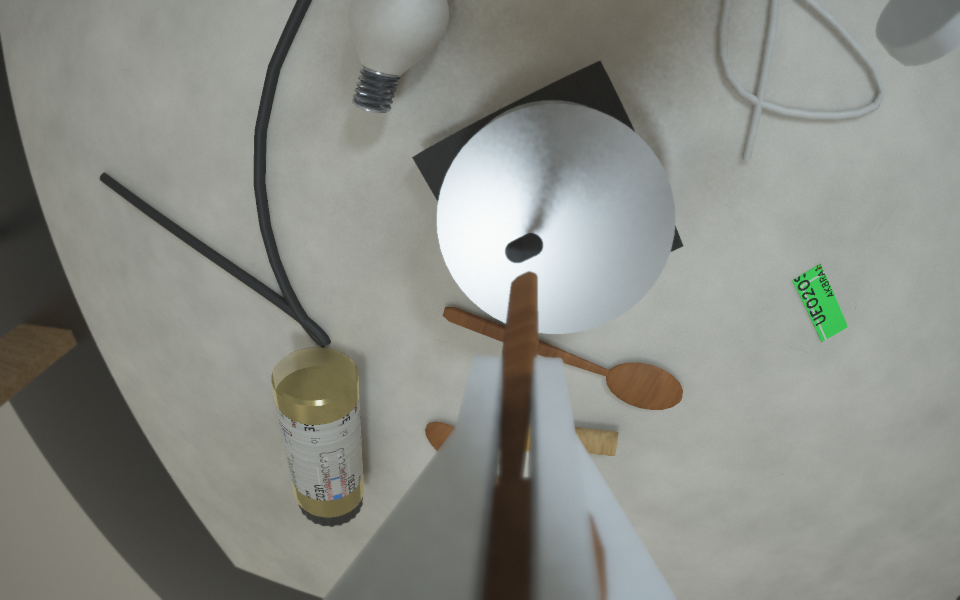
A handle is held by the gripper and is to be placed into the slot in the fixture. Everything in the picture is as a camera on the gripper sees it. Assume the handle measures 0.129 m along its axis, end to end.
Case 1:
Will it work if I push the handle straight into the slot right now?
Yes. It's lined up and straight, so guide it straight in.
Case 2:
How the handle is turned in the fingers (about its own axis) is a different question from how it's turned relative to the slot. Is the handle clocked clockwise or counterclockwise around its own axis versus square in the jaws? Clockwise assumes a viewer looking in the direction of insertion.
Counterclockwise
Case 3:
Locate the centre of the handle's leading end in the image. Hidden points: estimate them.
(524, 276)
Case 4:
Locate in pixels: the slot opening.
(524, 248)
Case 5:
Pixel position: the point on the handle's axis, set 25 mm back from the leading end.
(522, 311)
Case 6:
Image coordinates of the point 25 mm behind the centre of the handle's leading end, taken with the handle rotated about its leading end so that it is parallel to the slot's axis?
(522, 311)
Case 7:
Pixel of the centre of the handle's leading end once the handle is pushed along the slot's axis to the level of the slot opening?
(525, 252)
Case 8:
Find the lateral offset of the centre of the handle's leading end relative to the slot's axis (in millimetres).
1.6
